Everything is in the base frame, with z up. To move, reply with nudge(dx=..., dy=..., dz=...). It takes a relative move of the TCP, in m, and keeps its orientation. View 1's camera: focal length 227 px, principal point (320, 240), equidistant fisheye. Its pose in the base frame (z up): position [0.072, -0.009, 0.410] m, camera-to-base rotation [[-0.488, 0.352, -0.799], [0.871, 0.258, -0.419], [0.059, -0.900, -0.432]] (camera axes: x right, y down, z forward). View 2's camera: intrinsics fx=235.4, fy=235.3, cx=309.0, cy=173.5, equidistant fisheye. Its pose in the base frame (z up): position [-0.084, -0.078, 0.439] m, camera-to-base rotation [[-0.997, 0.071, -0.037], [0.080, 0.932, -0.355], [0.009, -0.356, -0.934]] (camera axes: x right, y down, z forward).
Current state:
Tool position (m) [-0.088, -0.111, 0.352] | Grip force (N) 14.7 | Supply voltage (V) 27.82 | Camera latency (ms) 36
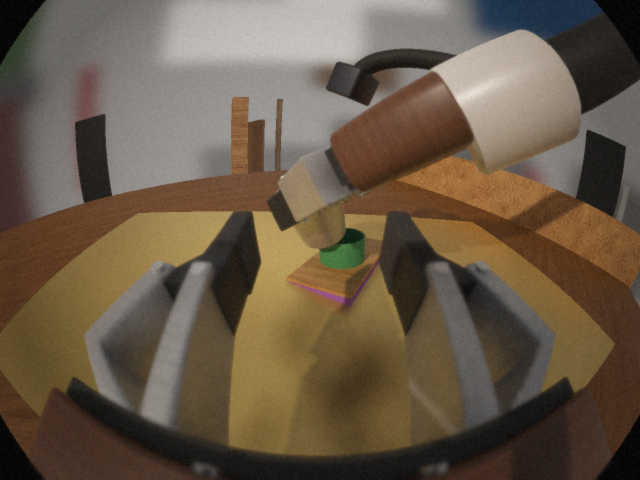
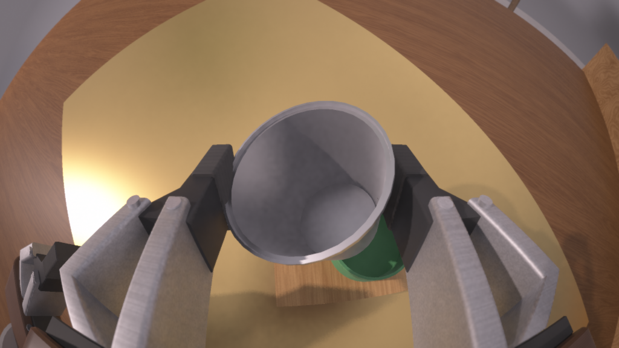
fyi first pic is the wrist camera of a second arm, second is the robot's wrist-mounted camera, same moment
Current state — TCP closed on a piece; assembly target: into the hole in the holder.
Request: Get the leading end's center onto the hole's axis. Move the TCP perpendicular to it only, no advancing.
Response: nudge(dx=-0.020, dy=0.009, dz=0.001)

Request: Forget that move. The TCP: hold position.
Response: nudge(dx=0.000, dy=0.000, dz=0.000)
